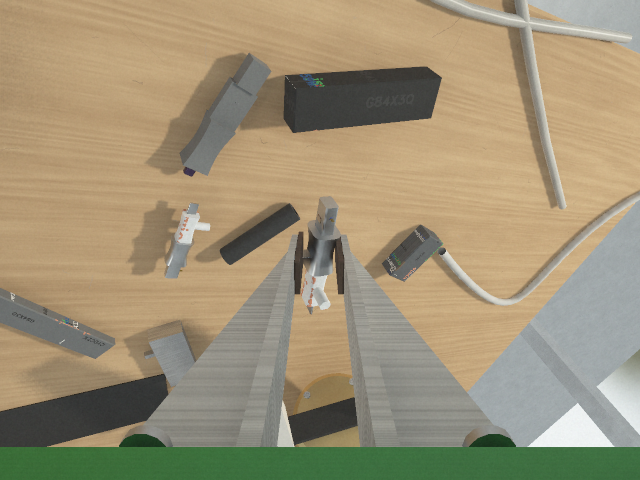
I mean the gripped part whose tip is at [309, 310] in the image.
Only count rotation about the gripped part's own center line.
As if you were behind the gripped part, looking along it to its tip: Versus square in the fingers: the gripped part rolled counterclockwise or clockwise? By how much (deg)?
Counterclockwise, 21°
